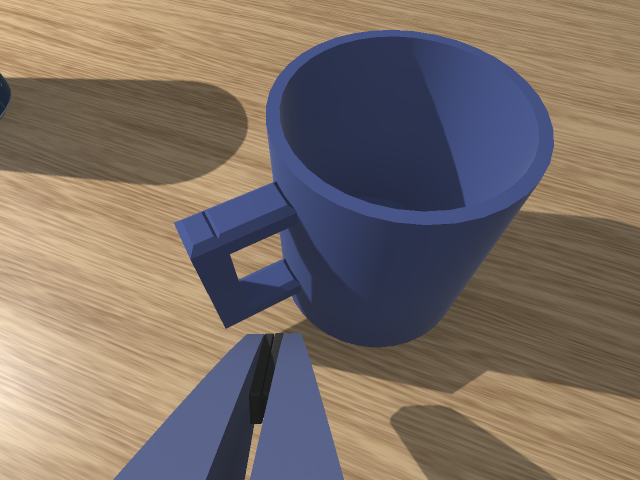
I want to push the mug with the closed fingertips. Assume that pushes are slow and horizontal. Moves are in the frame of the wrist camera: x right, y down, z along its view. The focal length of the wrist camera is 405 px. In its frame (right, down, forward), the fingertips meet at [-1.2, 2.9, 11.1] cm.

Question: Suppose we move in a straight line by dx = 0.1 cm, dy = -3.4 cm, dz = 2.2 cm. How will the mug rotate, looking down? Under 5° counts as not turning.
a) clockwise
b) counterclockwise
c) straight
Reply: a

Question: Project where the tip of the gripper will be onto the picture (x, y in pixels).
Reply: [284, 222]

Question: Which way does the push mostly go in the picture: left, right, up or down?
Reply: up

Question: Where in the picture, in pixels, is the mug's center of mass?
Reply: [366, 222]

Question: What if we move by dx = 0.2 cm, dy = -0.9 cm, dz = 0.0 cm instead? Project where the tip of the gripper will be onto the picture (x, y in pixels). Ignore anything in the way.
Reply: [281, 310]

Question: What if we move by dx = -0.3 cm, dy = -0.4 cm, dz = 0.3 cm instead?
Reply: [266, 326]

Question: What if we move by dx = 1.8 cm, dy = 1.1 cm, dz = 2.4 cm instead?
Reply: [337, 358]
